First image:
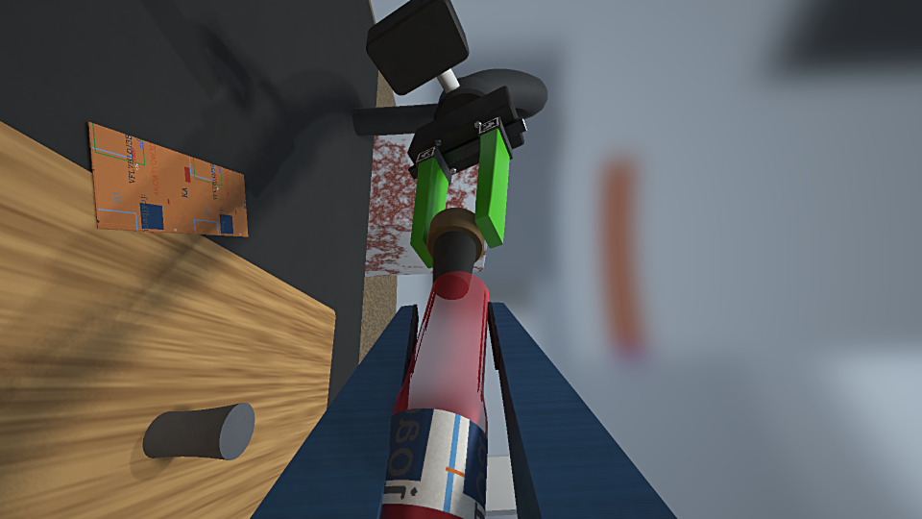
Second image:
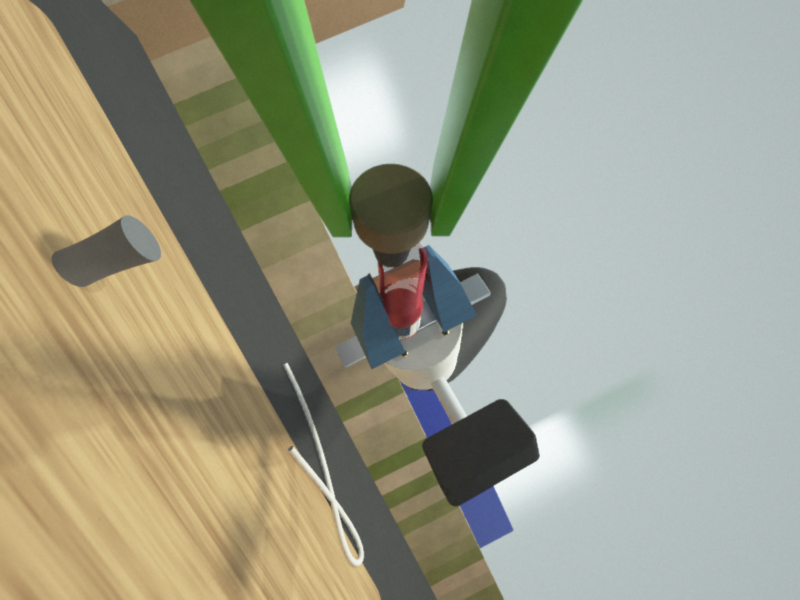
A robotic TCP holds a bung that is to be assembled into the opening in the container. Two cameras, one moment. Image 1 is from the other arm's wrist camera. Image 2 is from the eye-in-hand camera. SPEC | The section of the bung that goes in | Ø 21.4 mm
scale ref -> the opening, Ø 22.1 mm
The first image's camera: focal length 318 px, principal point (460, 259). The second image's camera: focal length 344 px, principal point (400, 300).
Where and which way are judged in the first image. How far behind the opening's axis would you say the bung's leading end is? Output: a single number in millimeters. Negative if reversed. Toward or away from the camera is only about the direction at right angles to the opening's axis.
2.5

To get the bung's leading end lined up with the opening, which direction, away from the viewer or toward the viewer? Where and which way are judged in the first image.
Toward

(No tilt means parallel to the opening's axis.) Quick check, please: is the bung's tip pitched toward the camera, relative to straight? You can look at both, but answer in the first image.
No

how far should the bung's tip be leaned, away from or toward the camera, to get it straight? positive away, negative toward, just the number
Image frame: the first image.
-6°

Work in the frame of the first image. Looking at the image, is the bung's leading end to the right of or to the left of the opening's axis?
Left

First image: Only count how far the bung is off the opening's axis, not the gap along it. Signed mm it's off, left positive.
4.6 mm

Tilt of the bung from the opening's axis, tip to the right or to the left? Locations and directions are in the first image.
Right

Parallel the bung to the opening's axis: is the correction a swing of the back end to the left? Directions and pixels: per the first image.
No
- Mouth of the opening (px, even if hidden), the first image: (460, 294)
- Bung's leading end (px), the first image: (450, 287)
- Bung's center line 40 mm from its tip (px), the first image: (456, 234)
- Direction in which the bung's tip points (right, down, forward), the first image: [-0.06, 0.66, -0.75]
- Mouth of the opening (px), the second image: (402, 257)
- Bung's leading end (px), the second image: (391, 251)
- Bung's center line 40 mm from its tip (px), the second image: (391, 202)
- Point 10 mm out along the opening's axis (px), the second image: (402, 245)
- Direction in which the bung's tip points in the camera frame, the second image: [-0.02, 0.31, 0.95]
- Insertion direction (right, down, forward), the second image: [-0.01, 0.43, 0.90]
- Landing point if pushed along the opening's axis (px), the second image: (391, 258)
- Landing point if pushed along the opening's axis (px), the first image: (448, 296)

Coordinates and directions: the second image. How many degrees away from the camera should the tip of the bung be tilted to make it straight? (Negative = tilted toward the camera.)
-7°

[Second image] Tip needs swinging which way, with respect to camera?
Toward the camera.
